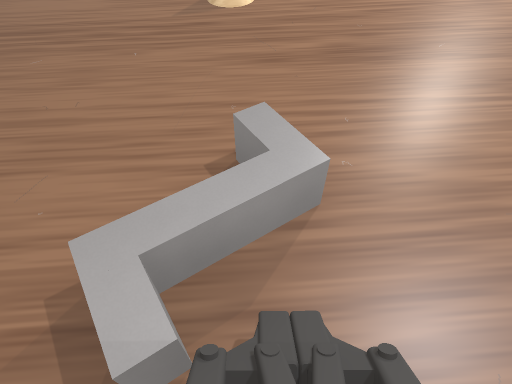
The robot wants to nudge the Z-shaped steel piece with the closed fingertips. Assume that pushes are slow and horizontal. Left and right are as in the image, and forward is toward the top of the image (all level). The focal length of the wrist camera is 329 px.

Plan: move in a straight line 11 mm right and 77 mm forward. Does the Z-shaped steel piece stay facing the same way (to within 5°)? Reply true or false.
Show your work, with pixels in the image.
The push goes from (289, 331) to (302, 162).
In the image, it goes mostly up.
The center of mass is at (216, 219). Projected to the push's height, it's at (217, 226).
The push's line passes right of the center of mass.
Pushing up, right of the center of mass, turns it counterclockwise.
Answer: false

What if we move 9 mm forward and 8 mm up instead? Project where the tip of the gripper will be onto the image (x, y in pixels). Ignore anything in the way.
(289, 293)
